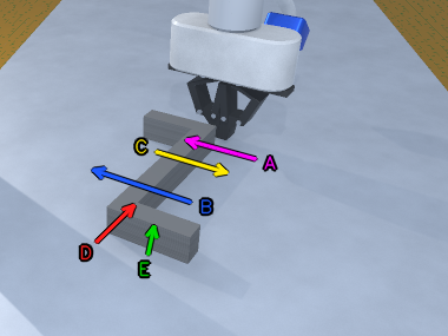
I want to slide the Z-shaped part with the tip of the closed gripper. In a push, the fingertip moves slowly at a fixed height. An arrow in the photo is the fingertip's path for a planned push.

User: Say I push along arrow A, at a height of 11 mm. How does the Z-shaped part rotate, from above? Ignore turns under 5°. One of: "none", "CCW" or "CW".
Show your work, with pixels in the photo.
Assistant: The push goes from (255, 158) to (187, 140).
In the photo, it goes mostly left.
The center of mass is at (167, 174).
The push's line passes above the center of mass.
Pushing left, above the center of mass, turns it counterclockwise.
Answer: CCW
